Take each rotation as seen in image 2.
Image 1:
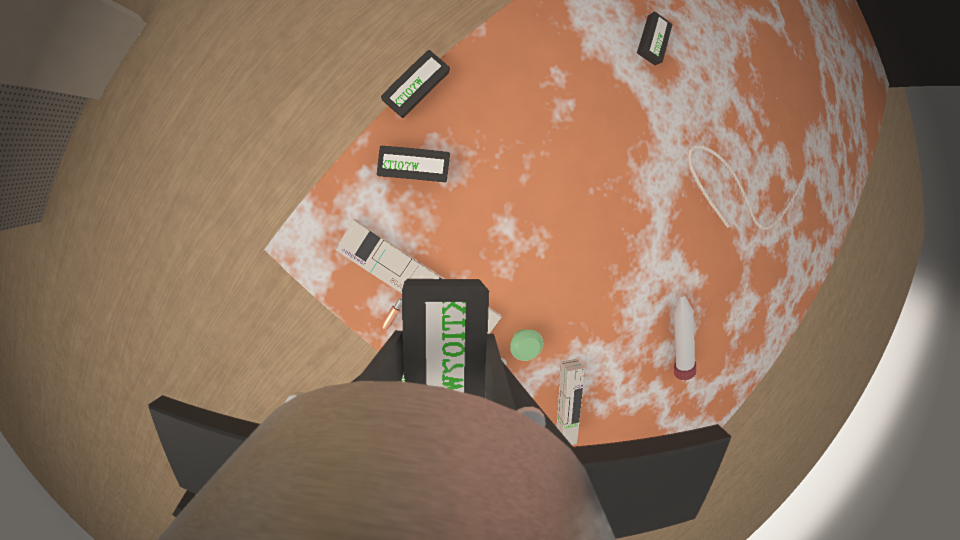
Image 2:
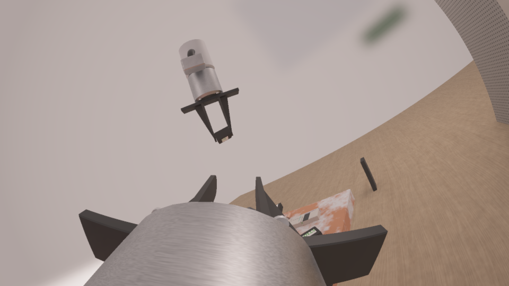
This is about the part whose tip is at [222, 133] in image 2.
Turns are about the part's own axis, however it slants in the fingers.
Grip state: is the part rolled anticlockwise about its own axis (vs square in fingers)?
yes
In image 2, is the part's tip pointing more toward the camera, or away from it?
toward
